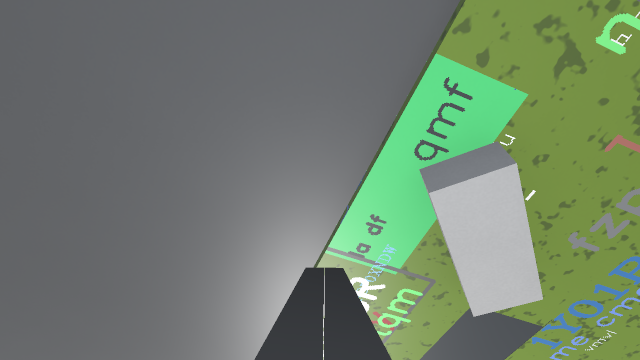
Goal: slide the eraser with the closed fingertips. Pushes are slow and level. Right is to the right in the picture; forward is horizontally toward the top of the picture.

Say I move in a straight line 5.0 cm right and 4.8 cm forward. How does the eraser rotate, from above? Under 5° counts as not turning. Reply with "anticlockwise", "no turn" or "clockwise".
clockwise

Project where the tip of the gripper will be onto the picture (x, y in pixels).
(529, 147)

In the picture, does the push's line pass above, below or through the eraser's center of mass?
Above it
